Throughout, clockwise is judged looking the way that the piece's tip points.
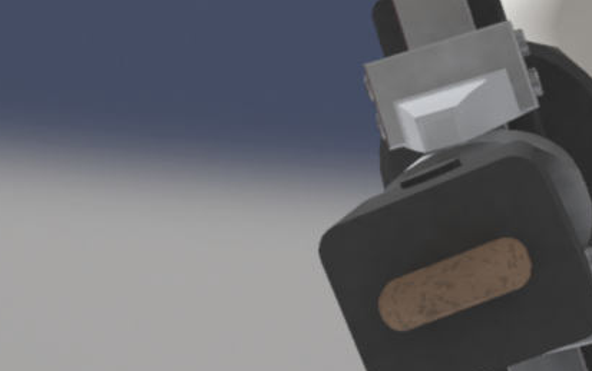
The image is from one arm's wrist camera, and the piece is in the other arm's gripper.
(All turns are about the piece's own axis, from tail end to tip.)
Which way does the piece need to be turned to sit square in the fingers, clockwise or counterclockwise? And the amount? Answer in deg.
Counterclockwise, 6.4 degrees
